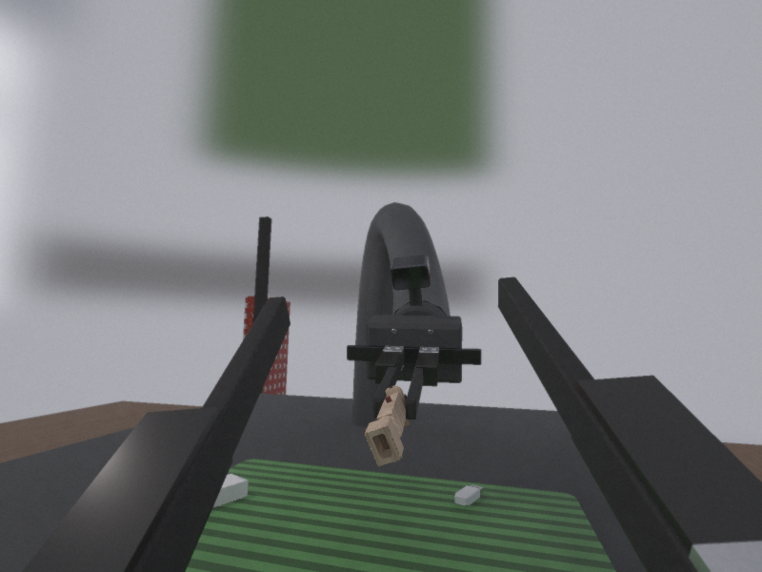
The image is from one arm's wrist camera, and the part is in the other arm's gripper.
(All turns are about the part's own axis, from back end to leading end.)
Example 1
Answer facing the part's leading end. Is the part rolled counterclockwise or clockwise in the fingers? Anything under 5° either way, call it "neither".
counterclockwise
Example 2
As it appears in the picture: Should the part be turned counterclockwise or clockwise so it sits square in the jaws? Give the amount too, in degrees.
clockwise, 22°
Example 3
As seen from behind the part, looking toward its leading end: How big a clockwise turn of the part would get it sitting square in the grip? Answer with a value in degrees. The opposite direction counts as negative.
-22
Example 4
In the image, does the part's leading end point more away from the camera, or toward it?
toward
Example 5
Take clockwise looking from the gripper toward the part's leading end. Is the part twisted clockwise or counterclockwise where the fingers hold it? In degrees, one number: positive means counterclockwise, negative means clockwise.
-22
